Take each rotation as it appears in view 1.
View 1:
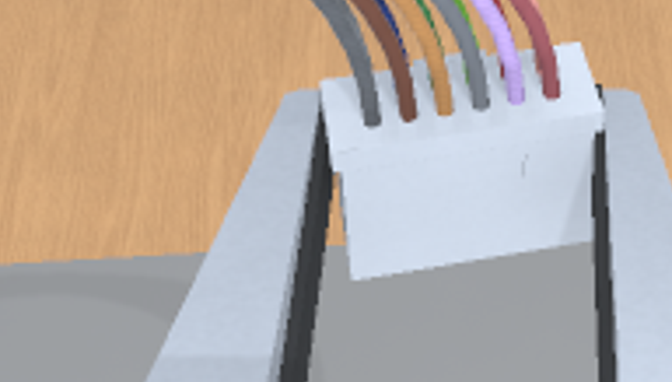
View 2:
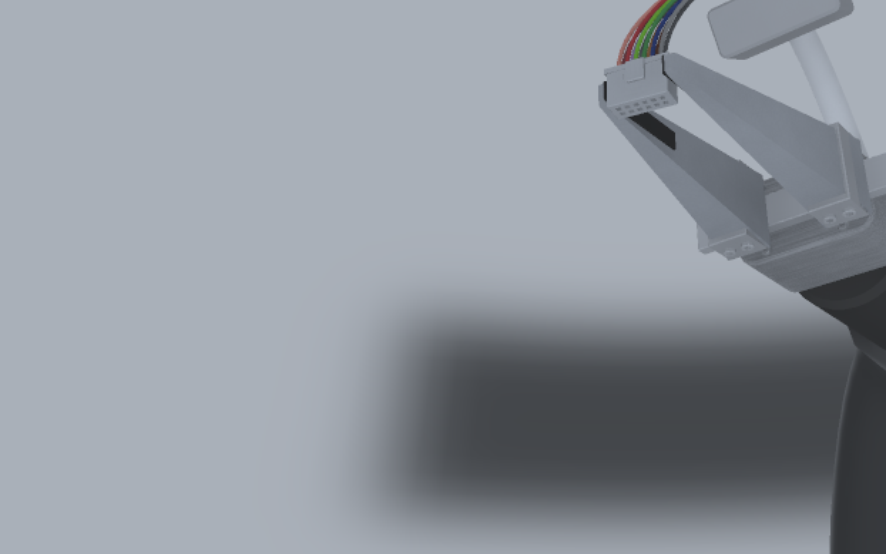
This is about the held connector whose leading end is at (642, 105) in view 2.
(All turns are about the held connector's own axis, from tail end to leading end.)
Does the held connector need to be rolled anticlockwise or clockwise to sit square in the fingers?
Clockwise
